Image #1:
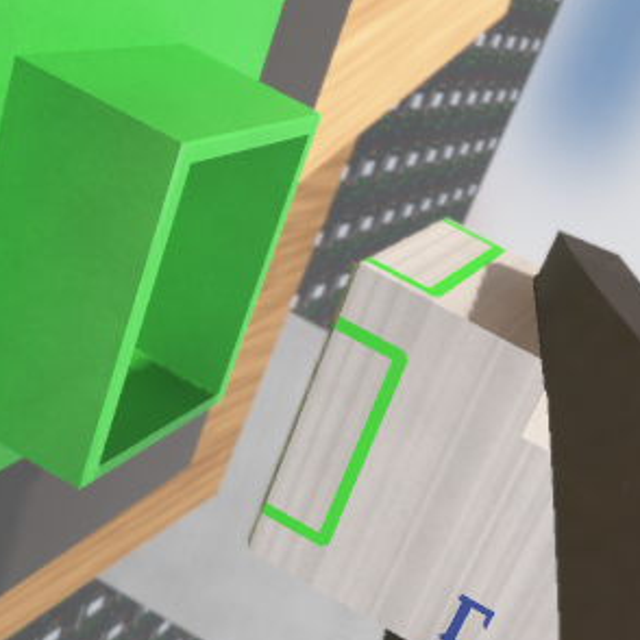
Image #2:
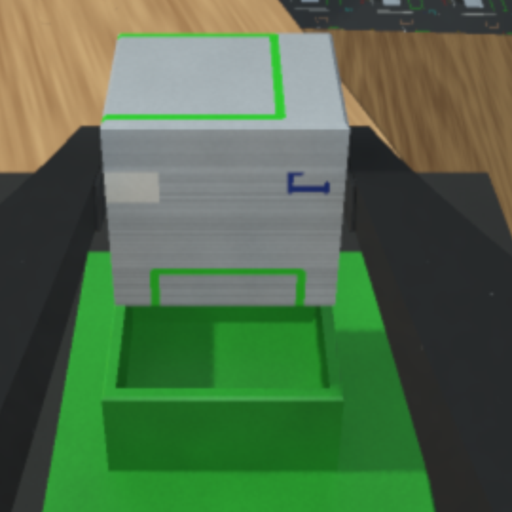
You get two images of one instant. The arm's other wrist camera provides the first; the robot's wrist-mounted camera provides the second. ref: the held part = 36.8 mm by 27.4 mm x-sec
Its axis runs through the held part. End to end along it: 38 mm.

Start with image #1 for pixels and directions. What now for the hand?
It's lined up and straight, so guide it straight in.
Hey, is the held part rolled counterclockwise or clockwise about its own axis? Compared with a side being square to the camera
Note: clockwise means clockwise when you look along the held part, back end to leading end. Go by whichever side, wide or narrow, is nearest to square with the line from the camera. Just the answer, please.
counterclockwise
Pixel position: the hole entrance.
(206, 296)
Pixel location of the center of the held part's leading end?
(345, 376)
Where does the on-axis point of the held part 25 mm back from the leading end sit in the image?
(532, 478)
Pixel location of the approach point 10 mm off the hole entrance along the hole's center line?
(278, 335)
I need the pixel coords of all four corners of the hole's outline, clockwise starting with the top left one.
(190, 163), (309, 134), (218, 393), (97, 467)
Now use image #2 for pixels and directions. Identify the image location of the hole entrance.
(222, 325)
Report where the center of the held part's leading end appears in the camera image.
(224, 250)
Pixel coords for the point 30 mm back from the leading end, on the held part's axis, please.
(224, 113)
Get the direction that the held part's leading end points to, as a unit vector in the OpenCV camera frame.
[0.00, 0.86, 0.52]
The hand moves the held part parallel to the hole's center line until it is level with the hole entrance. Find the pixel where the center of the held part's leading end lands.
(224, 326)
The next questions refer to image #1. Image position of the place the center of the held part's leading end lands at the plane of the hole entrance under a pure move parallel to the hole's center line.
(204, 299)
